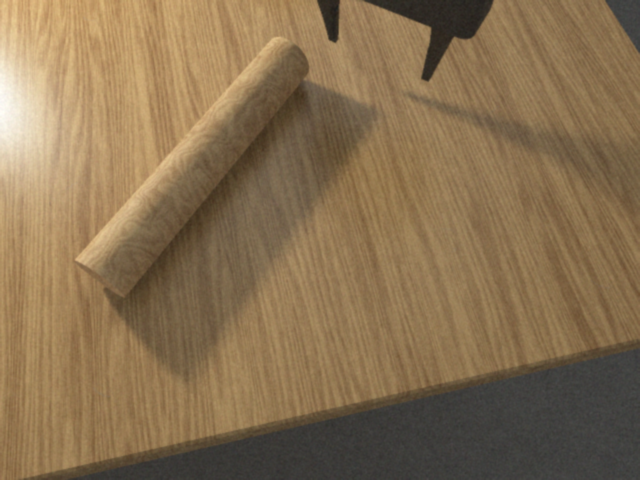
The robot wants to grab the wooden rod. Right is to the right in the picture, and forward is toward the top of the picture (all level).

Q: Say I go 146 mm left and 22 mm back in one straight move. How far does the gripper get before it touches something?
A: About 33 mm
